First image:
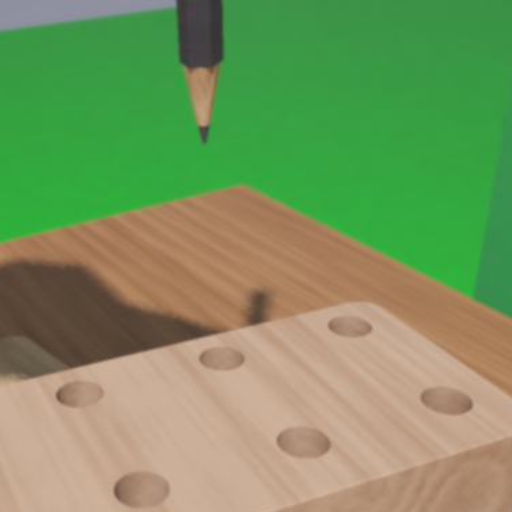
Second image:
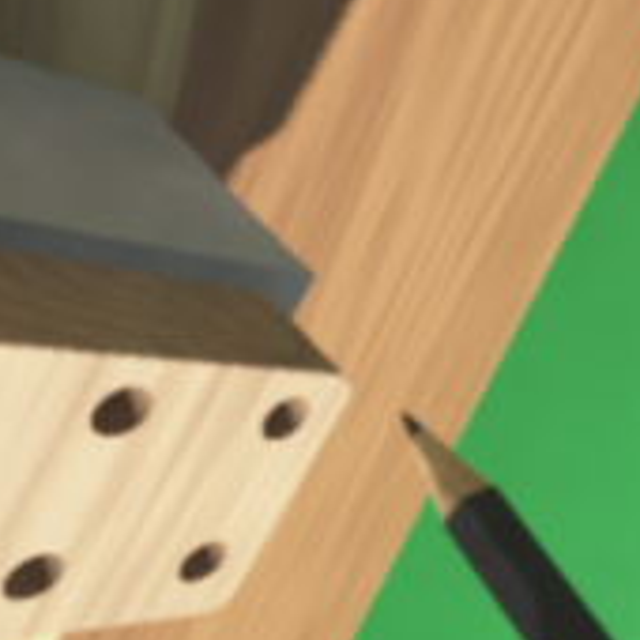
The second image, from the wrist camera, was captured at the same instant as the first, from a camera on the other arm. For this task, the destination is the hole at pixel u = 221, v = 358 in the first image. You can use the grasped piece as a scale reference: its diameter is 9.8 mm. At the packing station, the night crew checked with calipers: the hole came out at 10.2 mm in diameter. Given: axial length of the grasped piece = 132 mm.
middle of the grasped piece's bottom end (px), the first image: [204, 143]
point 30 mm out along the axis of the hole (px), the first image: [225, 233]
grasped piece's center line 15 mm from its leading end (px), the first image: [202, 79]
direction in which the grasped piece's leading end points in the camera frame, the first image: [0.09, 0.81, 0.58]
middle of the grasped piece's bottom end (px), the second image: [403, 414]
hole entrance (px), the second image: [122, 411]
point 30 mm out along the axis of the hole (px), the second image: [217, 539]
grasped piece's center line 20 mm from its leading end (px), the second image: [478, 516]
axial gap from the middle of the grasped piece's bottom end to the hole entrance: 39.2 mm
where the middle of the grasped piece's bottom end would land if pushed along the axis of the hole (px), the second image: [259, 262]
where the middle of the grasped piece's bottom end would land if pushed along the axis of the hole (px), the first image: [202, 294]
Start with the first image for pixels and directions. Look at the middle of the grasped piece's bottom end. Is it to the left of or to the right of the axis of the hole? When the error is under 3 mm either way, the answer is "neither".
left
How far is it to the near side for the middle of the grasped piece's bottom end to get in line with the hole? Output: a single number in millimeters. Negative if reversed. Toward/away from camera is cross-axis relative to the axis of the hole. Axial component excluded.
30.9
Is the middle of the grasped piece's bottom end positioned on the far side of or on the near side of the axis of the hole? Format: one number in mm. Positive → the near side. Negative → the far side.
-30.9
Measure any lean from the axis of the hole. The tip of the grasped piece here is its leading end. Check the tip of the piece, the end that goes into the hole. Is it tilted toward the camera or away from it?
Away from it
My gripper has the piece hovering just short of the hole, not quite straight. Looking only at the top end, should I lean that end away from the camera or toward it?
Away from the camera.
